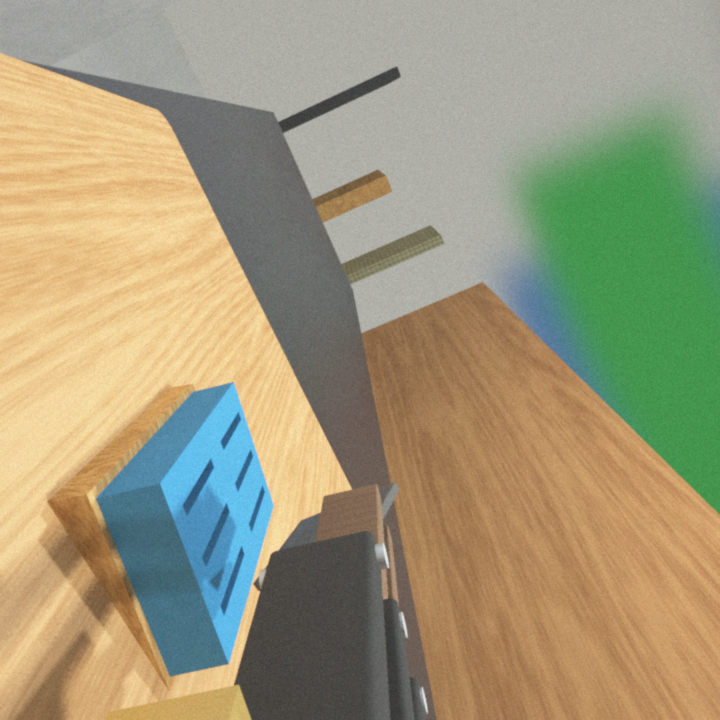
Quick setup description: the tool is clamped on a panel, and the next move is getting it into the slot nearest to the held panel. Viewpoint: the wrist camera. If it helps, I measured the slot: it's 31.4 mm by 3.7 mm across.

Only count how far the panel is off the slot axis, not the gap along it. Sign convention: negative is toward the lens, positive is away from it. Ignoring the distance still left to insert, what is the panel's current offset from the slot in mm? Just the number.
-4

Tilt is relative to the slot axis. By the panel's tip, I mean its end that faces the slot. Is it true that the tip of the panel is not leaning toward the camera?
Yes

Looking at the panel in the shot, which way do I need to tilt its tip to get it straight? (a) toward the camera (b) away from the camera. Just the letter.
a

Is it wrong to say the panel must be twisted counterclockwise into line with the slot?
No

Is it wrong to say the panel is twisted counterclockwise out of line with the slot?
Yes

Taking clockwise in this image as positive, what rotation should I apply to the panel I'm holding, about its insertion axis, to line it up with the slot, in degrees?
-2°

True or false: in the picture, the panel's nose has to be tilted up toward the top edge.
True

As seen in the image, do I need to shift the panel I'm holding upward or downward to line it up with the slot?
downward

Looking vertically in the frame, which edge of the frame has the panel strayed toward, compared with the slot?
The top edge
